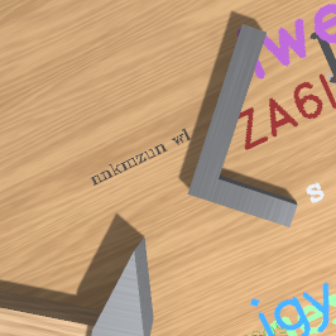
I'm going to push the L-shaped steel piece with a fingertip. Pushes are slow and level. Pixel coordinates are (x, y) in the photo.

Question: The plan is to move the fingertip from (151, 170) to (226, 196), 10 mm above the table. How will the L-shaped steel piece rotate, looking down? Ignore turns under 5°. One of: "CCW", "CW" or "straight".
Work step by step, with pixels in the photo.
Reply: In the photo, it goes mostly right.
The center of mass is at (235, 143).
The push's line passes below the center of mass.
Pushing right, below the center of mass, turns it counterclockwise.
Answer: CCW
